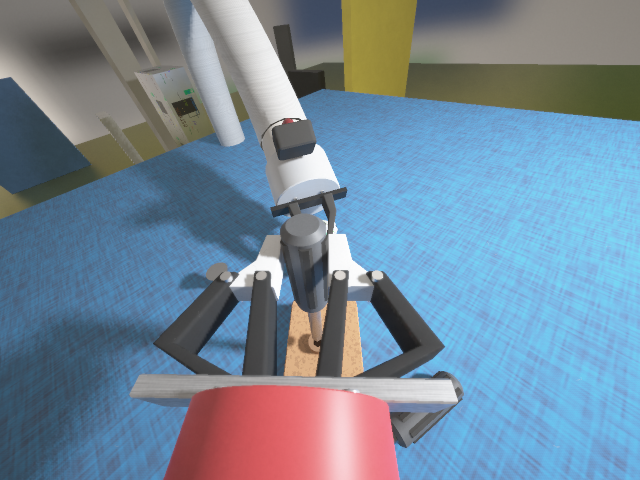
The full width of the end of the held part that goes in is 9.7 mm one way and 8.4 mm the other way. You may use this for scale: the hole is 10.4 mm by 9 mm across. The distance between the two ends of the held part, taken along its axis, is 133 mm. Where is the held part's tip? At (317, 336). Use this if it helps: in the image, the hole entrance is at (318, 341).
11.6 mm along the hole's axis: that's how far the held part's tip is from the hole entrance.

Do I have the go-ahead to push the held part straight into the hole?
Yes. It's lined up and straight, so guide it straight in.
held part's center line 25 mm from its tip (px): (315, 324)
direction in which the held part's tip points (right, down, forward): [0.04, 0.69, 0.72]
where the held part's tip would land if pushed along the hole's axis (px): (318, 341)
